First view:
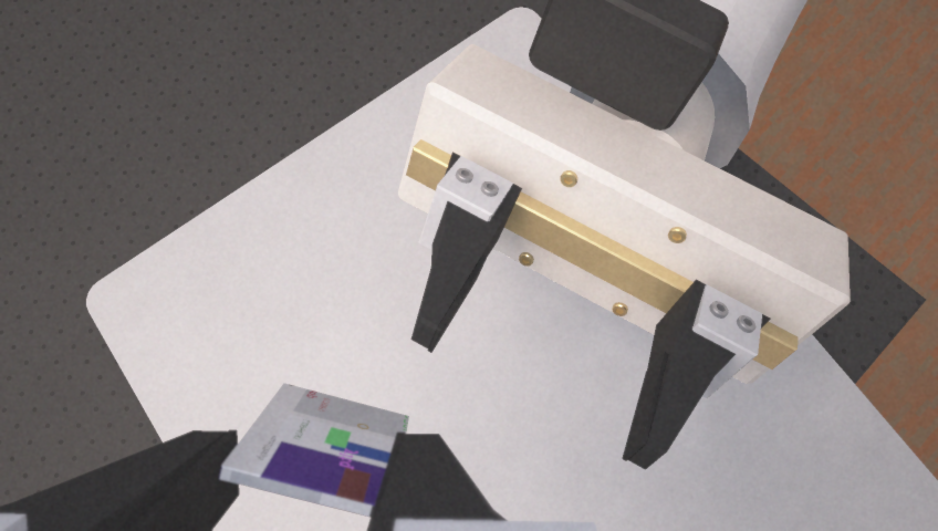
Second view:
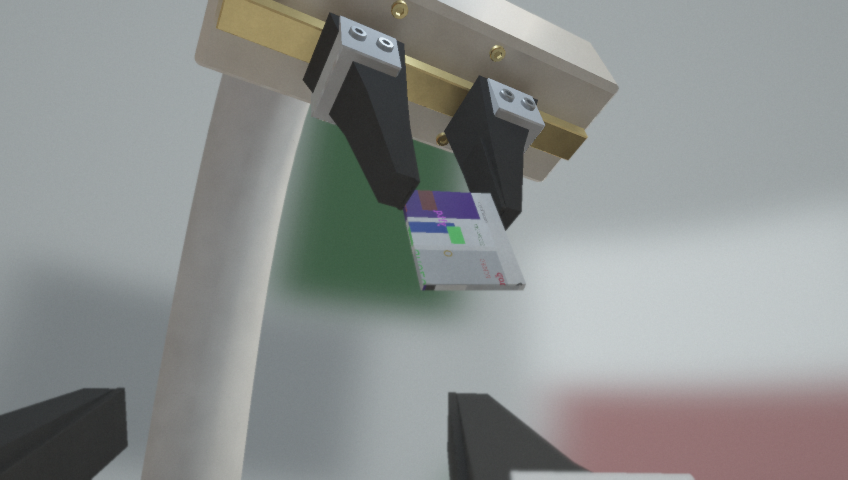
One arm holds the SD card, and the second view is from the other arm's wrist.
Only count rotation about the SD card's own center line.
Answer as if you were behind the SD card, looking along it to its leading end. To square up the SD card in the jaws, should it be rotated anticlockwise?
yes
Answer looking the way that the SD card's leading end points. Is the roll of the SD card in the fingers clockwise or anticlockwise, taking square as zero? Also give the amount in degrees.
clockwise, 15°
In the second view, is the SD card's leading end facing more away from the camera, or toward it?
toward
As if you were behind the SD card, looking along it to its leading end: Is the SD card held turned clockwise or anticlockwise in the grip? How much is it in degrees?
clockwise, 15°
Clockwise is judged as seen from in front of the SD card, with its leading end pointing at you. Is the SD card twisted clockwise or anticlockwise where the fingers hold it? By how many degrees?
anticlockwise, 15°
